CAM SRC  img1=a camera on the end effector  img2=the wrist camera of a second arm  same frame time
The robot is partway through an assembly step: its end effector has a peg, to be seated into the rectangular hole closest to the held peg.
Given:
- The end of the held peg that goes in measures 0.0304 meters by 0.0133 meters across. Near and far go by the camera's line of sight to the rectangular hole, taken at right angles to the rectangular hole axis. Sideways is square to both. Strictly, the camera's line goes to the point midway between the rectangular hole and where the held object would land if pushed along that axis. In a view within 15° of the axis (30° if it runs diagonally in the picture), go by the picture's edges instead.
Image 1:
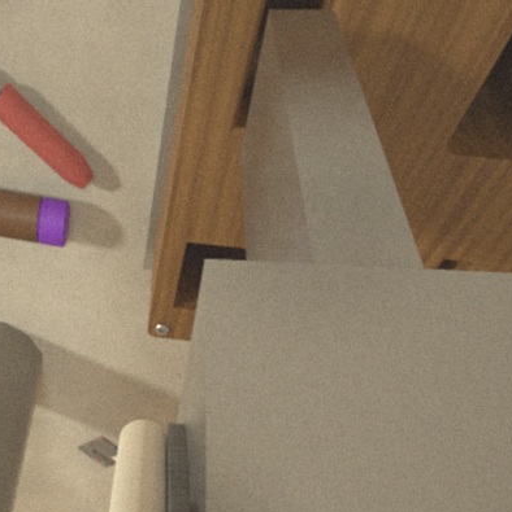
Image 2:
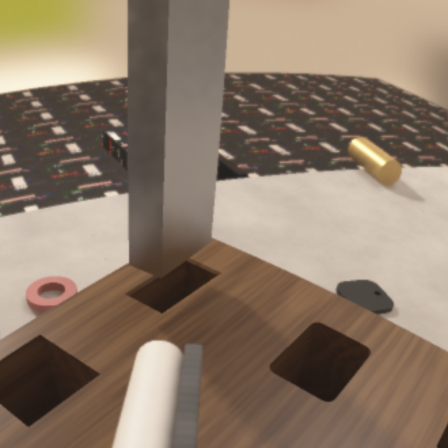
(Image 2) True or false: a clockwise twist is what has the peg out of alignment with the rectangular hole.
False
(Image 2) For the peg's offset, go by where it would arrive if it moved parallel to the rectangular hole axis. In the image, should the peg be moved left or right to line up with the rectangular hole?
Right
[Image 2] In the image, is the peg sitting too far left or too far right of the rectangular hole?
Left
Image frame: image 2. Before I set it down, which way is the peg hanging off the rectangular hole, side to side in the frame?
Left
